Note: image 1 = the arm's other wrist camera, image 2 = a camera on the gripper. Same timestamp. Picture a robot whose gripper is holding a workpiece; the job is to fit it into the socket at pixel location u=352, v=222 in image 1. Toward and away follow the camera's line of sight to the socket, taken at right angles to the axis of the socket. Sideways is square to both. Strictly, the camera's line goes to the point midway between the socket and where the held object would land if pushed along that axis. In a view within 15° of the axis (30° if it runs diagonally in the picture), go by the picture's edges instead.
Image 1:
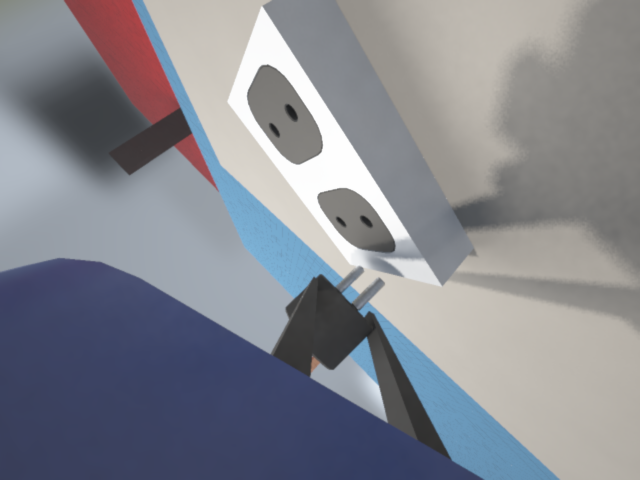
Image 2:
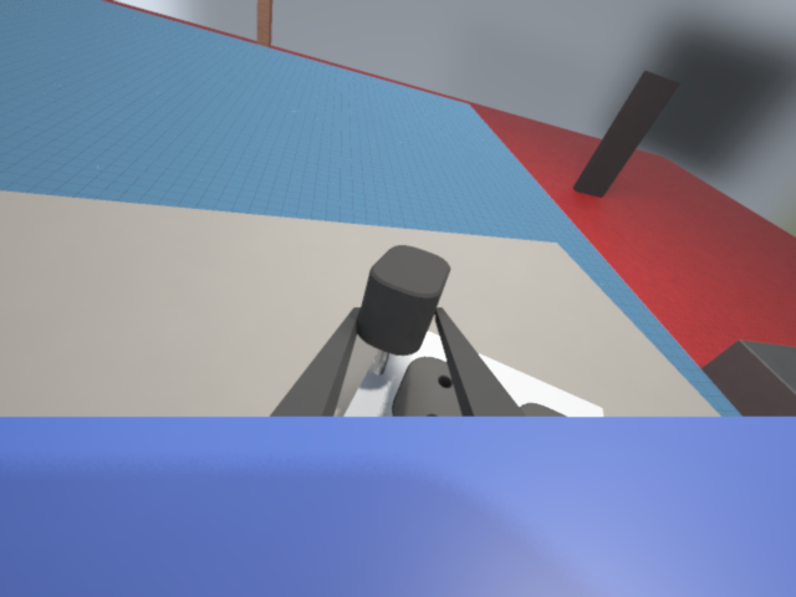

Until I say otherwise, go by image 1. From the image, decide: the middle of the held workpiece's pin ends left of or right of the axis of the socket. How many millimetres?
Right, 20.1 mm

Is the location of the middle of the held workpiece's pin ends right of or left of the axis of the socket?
Right

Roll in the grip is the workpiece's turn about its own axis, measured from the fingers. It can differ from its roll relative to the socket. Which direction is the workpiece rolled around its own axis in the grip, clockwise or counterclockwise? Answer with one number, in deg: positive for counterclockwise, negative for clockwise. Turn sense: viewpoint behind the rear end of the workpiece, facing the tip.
-16

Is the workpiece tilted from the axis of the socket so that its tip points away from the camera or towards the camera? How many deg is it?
Towards, 12°

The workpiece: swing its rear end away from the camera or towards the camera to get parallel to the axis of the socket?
Towards

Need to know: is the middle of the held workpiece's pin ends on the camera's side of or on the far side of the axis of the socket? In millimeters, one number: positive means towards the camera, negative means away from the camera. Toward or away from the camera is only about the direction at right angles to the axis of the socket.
-14.7

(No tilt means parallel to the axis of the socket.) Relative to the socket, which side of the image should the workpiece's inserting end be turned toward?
Left

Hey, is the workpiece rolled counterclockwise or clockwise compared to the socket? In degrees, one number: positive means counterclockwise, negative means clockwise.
0
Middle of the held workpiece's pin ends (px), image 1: (371, 273)
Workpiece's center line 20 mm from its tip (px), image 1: (337, 306)
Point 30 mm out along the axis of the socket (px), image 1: (298, 274)
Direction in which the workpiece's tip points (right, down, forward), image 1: [0.72, -0.68, 0.09]
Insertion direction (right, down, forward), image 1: [0.70, -0.66, 0.29]
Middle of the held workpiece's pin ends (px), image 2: (385, 357)
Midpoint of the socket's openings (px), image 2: (439, 400)
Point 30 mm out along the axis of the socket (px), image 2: (471, 348)
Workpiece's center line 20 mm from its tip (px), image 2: (399, 312)
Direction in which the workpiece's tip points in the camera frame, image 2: [-0.25, 0.85, 0.47]
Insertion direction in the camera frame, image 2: [-0.26, 0.73, 0.64]
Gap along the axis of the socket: 4.9 mm
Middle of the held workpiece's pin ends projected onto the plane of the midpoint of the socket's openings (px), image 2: (382, 365)
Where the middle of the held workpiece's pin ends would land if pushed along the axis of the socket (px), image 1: (378, 265)

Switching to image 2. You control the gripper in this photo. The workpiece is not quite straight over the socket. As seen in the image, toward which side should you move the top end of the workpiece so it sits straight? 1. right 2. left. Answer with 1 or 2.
1

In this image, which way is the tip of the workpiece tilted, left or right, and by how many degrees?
Right, 4 degrees

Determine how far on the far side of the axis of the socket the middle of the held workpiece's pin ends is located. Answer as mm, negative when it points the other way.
+2.6

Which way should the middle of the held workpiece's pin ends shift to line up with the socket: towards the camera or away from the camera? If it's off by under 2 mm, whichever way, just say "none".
Towards

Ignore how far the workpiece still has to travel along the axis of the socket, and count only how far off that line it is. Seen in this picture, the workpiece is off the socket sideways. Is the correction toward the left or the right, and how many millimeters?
Toward the right, 24.8 mm
